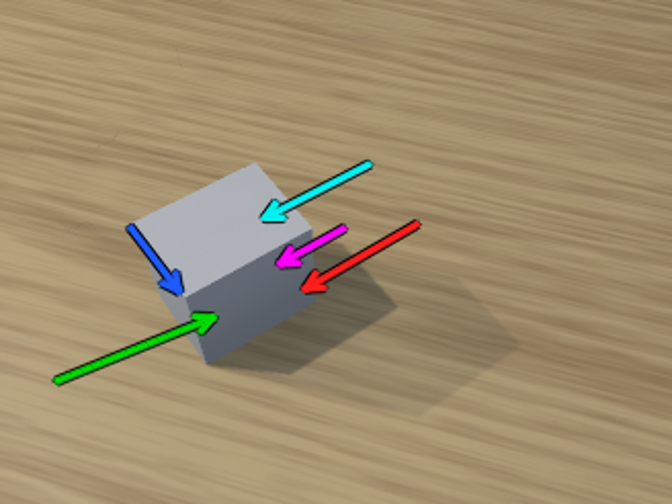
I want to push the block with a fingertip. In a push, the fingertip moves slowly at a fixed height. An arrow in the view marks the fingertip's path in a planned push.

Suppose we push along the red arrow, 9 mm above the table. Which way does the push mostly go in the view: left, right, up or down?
left

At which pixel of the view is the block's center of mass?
(230, 264)

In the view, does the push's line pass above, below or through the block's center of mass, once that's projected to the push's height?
Below it

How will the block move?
It slides, and turns clockwise by about 25° (seen from above).
